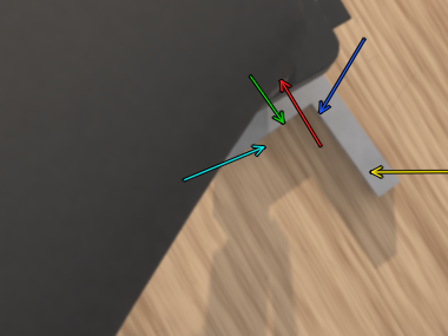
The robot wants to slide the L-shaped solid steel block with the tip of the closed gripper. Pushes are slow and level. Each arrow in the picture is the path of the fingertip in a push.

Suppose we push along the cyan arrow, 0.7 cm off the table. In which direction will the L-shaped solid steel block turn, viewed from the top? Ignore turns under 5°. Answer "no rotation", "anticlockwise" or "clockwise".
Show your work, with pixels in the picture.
The push goes from [183, 180] to [263, 147].
In the picture, it goes mostly right.
The center of mass is at [310, 127].
The push's line passes through the center of mass.
Pushing right, through the center of mass, slides it with almost no turn.
Answer: no rotation
